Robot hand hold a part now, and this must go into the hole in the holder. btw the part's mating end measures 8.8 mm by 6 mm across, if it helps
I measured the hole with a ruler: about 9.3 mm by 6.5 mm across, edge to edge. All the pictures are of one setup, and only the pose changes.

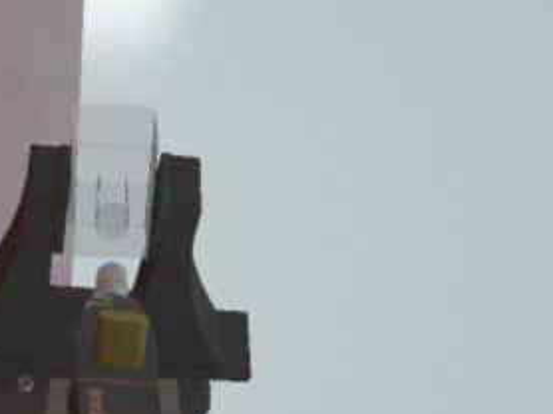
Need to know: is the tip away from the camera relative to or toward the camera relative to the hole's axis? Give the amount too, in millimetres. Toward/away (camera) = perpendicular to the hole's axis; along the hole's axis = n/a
Away, 7.0 mm
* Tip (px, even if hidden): (110, 281)
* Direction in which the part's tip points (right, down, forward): [-0.01, -0.37, 0.93]

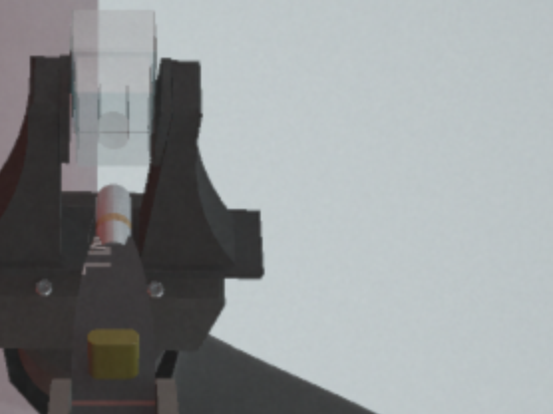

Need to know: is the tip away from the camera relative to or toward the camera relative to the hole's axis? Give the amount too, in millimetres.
0.0 mm
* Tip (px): (113, 202)
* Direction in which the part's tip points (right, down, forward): [0.00, -0.70, 0.72]

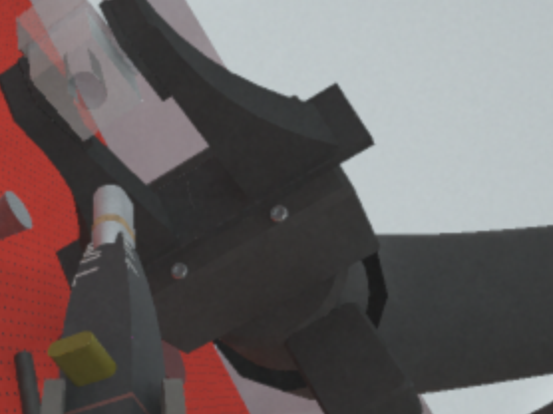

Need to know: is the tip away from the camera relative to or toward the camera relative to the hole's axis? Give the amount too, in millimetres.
Away, 8.1 mm
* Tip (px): (113, 202)
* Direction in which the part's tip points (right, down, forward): [0.00, -0.70, 0.72]

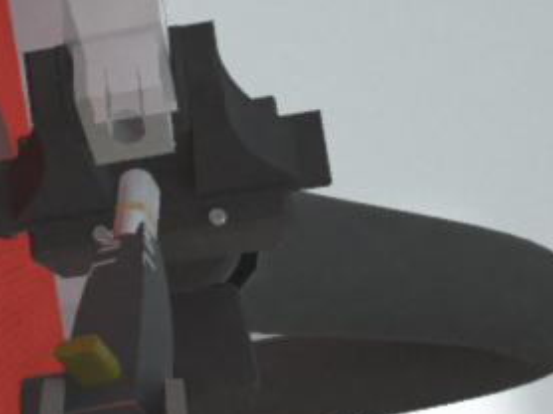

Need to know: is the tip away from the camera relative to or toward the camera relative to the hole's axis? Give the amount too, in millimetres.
Away, 4.2 mm
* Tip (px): (140, 186)
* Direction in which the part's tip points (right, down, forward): [0.09, -0.76, 0.65]

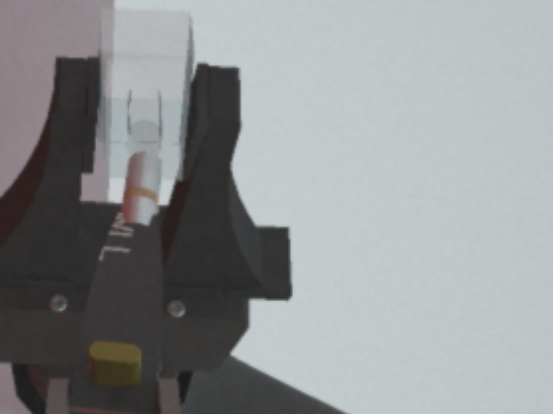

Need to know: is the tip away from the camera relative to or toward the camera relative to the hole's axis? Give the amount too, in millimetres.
Toward, 1.7 mm
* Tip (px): (145, 167)
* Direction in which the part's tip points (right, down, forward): [0.12, -0.82, 0.56]

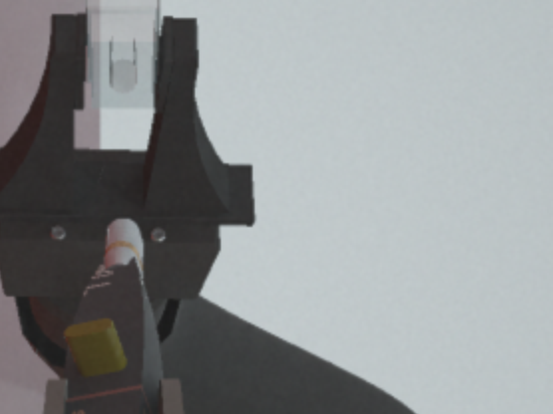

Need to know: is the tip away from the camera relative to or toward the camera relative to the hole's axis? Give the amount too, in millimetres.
Away, 0.2 mm
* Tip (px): (125, 237)
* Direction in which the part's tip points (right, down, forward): [0.05, -0.56, 0.83]

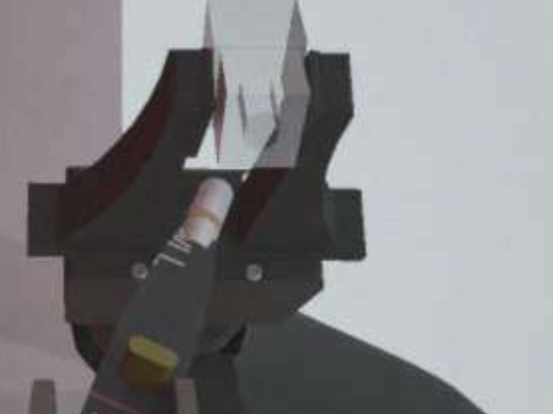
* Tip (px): (214, 195)
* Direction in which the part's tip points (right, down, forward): [0.35, -0.72, 0.61]

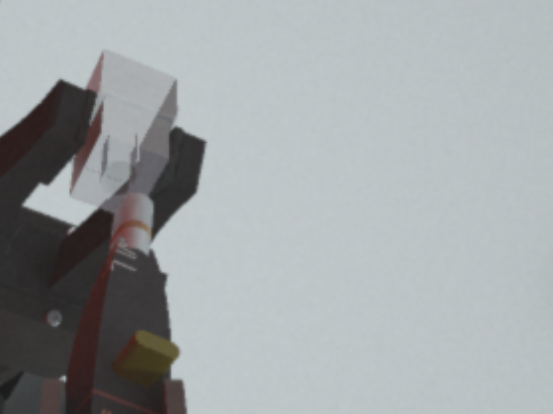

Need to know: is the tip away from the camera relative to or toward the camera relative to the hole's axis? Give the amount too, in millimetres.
Toward, 8.5 mm
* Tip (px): (133, 210)
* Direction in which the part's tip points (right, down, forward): [0.08, -0.67, 0.74]
